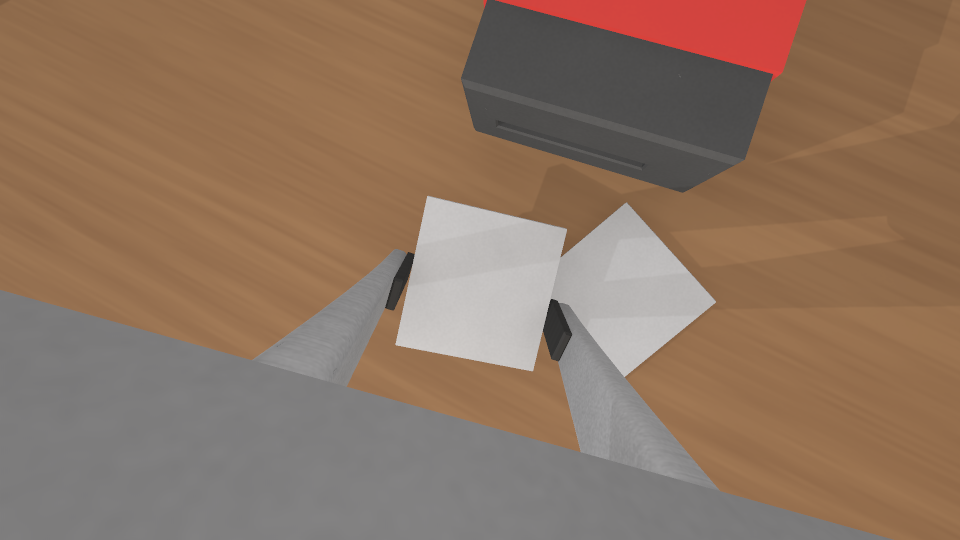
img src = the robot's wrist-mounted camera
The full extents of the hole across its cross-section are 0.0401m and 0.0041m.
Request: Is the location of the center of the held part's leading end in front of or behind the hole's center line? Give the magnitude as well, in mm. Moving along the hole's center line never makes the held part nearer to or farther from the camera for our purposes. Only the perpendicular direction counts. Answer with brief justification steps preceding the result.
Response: Leading end at [498, 212], hole at [569, 145]
Gap along the axis ≈ 22.8 mm
Pushed straight in, it lands at [525, 132]
Its miss has a component of 0.9 px away from the viewer
Scale that way ≈ 1.39 px/mm
Offset = 0.9 / 1.39 = 0.6 mm
So: 0.6 mm behind
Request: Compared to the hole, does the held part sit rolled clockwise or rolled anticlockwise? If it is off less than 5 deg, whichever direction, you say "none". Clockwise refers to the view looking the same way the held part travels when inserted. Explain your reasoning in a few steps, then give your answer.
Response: Across its leading end, its midline runs from [427, 195] to [565, 228]
Matched to the hole, that would run from [429, 197] to [569, 228]
So it's rolled about 12° clockwise
So: Clockwise
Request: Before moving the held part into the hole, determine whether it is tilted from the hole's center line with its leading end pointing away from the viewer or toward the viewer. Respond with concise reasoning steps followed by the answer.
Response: Leading end at [498, 212]
30 mm back along its center line: [473, 320]
If it were straight, that would be at [462, 318]
The difference has a component of 1.2 px away from the viewer
At about 0.48 px/mm, that's 1.2 / 0.48 = 2.5 mm
Its back end leans asin(2.5 / 30) = 5° that way, so its leading end points toward the viewer
So: Toward
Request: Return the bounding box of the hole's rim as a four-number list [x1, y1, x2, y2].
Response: [497, 120, 645, 169]
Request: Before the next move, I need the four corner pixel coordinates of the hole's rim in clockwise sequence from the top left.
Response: [497, 120], [645, 164], [640, 169], [497, 127]
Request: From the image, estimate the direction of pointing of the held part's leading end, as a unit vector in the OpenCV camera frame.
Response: [0.22, -0.97, -0.07]
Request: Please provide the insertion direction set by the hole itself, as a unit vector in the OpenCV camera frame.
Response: [0.32, -0.95, 0.00]
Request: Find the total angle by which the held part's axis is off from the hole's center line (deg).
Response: 7
